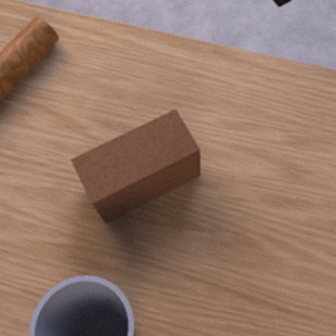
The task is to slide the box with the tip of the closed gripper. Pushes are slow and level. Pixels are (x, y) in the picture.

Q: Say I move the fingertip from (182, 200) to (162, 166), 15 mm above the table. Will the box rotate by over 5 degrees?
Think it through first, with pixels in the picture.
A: In the picture, it goes mostly up.
The center of mass is at (139, 168). Projected to the push's height, it's at (141, 173).
The push's line passes right of the center of mass.
Pushing up, right of the center of mass, turns it counterclockwise.
Answer: Yes.
